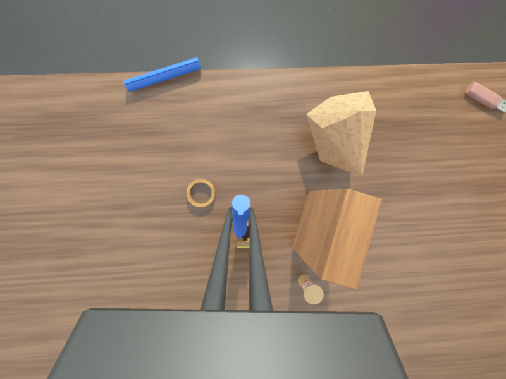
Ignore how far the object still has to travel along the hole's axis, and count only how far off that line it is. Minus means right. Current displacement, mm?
5.0 mm
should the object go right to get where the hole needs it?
yes
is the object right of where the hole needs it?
no
